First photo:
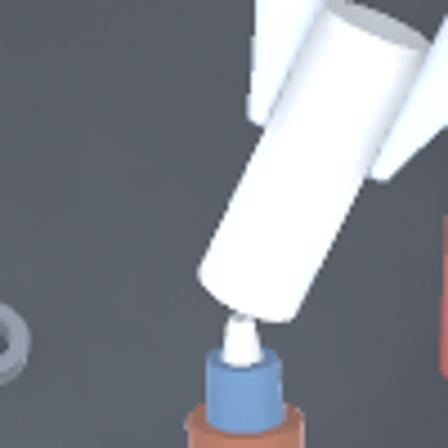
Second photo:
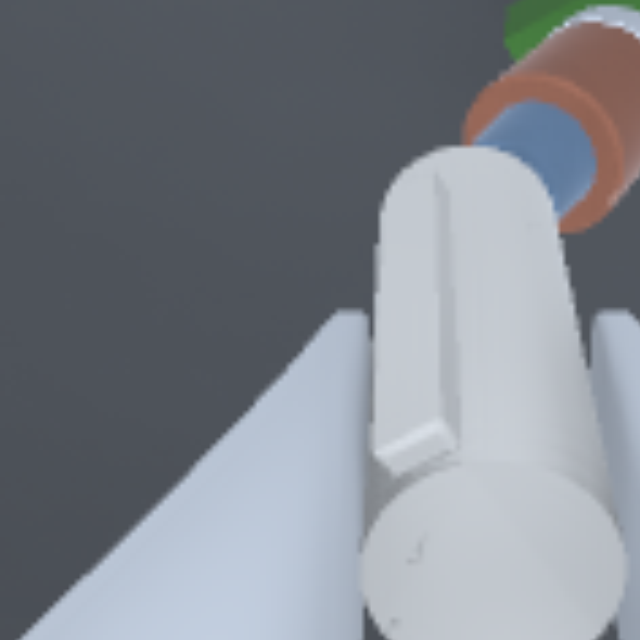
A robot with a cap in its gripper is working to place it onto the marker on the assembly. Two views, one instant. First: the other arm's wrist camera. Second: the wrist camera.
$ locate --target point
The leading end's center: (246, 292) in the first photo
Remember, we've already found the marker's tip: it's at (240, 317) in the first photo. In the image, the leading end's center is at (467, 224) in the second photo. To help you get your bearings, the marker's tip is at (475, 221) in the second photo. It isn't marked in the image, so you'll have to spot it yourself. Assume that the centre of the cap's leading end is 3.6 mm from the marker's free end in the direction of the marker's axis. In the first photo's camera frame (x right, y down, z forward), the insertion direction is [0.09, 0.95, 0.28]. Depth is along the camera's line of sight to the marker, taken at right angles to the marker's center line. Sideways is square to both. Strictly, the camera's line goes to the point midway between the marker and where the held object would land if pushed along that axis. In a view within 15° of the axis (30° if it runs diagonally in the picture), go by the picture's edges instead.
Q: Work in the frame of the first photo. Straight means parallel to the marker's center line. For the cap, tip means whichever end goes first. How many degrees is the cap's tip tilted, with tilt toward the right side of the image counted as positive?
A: -25°
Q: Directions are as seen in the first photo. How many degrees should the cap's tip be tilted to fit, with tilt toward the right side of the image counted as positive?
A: 25°
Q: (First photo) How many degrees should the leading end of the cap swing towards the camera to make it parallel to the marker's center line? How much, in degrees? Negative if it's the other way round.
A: 6
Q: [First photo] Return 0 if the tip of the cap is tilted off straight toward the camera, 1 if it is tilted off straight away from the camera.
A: 1
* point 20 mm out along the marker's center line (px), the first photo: (235, 195)
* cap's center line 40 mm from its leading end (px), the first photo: (357, 67)
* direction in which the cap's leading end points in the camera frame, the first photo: [-0.32, 0.85, 0.42]
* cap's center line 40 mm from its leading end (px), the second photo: (487, 501)
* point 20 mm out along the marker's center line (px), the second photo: (379, 317)
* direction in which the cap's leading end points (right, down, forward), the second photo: [0.00, -0.32, 0.95]
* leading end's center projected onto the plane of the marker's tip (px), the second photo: (482, 209)
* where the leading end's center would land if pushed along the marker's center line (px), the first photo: (247, 314)
